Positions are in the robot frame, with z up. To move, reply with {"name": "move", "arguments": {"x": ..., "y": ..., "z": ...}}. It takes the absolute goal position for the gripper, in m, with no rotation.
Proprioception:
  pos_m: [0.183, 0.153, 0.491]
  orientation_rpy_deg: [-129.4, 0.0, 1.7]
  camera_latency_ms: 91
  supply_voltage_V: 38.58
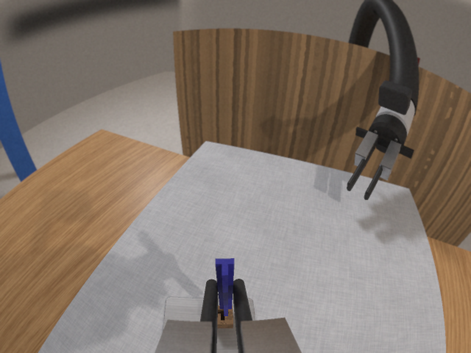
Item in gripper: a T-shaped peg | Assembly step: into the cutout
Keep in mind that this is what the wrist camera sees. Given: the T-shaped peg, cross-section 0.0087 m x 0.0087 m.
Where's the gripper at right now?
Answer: [0.183, 0.153, 0.491]
